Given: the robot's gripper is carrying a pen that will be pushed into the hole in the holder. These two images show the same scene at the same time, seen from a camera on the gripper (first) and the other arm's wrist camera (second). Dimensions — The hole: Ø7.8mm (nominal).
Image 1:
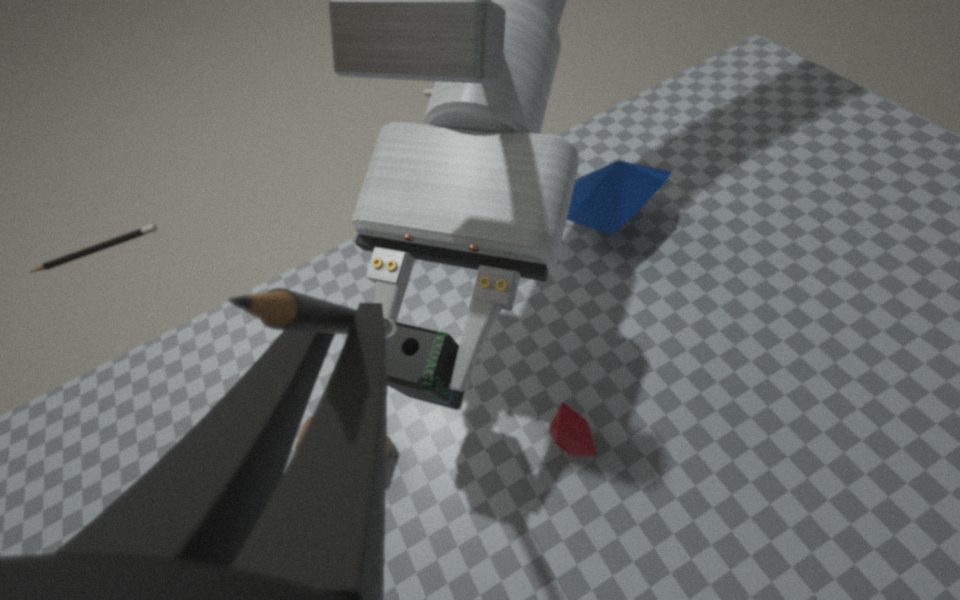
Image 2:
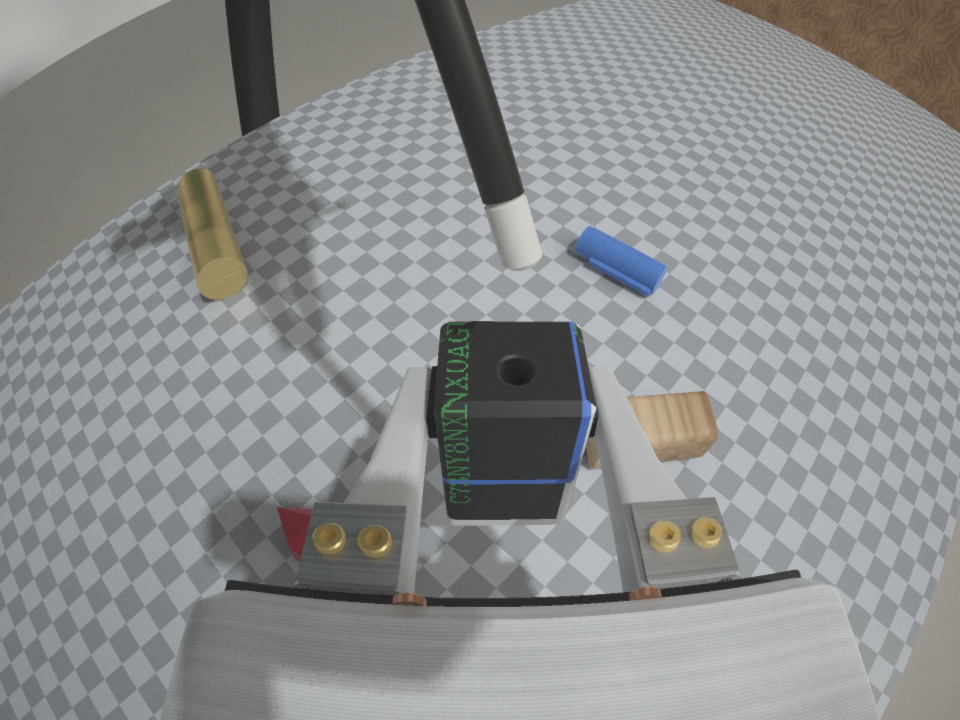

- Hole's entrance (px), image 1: (410, 346)
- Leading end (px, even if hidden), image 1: (388, 328)
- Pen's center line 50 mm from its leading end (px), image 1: (359, 323)
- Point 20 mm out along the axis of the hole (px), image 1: (394, 333)
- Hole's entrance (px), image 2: (516, 369)
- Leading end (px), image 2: (523, 264)
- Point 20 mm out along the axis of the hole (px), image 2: (521, 294)
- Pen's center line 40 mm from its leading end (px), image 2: (452, 36)
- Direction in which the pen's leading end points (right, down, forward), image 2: [0.29, 0.81, 0.51]
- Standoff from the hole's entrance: 27 mm
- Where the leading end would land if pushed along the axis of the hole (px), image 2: (516, 369)
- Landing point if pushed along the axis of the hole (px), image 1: (410, 347)
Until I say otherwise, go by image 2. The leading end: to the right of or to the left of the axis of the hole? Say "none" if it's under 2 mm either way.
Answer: none
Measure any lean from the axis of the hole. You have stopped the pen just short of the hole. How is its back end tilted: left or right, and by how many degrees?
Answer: Left, 18°
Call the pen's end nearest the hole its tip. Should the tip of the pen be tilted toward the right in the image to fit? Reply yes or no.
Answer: no
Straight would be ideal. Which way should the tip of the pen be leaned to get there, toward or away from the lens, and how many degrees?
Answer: Away from the lens, 12°
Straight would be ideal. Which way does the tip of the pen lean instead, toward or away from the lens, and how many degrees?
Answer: Toward the lens, 12°
